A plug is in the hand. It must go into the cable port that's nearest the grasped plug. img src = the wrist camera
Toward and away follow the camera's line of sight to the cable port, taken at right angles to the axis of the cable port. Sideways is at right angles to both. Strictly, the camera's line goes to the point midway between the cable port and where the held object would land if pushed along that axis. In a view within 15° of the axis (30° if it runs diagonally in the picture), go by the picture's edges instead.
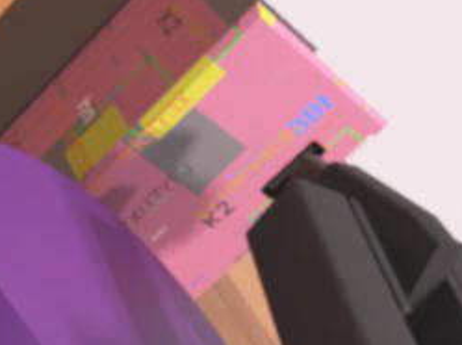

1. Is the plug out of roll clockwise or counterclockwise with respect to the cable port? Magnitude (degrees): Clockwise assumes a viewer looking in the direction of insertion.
counterclockwise, 17°
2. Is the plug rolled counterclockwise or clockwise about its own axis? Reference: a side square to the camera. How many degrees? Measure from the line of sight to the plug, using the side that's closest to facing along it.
counterclockwise, 17°
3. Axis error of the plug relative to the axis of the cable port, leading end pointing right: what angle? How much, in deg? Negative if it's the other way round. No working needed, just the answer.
-13
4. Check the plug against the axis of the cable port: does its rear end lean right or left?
right
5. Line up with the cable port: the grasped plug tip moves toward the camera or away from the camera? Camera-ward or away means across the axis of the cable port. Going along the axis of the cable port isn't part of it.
away
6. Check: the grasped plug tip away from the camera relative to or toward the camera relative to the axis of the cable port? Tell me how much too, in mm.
toward, 22 mm
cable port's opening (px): (293, 170)
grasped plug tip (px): (291, 192)
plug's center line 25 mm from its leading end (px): (402, 273)
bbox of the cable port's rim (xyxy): [260, 140, 326, 199]
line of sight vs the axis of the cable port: 48°
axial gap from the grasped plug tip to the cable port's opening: 23 mm
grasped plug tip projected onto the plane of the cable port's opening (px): (234, 122)
